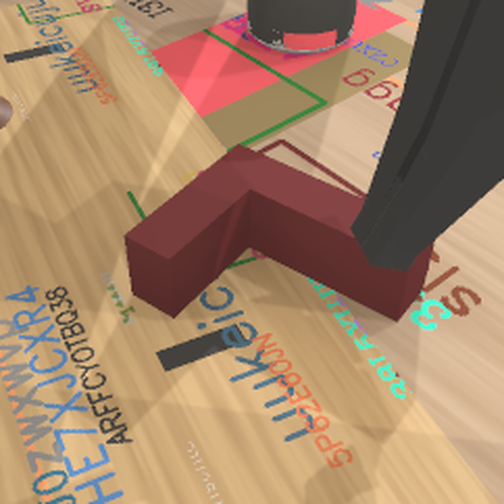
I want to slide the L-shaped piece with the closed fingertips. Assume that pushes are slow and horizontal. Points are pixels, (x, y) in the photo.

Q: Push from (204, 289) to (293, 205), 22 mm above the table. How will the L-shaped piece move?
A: It slides along with almost no turn.
